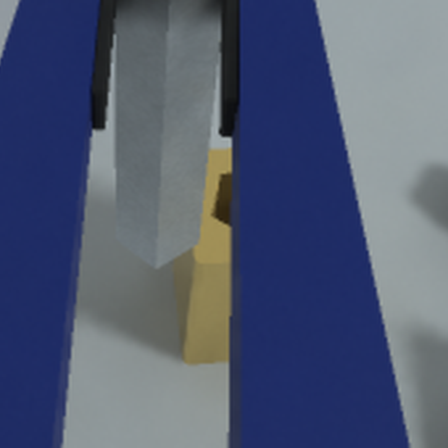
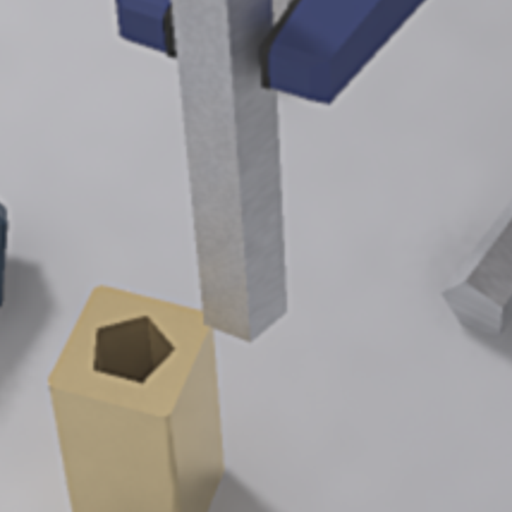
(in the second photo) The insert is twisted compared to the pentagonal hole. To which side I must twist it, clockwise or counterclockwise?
Counterclockwise
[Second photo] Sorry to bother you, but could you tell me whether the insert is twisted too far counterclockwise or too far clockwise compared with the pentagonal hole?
Clockwise
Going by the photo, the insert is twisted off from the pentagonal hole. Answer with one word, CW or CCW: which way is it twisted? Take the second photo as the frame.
CW
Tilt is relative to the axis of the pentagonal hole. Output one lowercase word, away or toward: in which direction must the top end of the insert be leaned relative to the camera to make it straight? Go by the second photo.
away
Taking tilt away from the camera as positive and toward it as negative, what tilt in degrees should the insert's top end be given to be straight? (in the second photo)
+2°
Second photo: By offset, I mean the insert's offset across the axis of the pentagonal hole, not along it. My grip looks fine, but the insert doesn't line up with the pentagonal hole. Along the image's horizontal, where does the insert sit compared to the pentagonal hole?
To the right of it.
